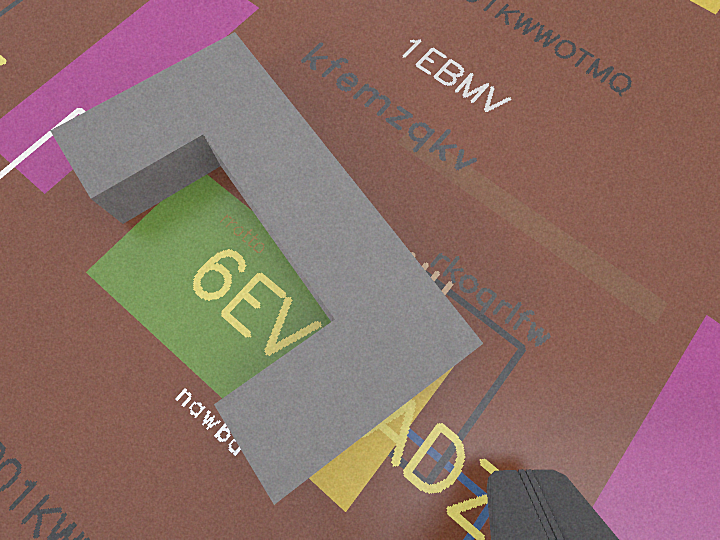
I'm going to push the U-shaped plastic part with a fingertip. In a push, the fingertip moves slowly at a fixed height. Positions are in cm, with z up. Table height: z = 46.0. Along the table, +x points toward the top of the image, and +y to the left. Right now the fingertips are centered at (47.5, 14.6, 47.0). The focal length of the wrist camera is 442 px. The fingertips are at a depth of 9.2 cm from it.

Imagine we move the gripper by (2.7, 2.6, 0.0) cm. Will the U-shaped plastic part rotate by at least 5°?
No.

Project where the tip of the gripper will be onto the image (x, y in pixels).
(395, 345)

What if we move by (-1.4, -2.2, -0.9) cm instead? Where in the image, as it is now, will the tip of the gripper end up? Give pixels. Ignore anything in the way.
(613, 537)
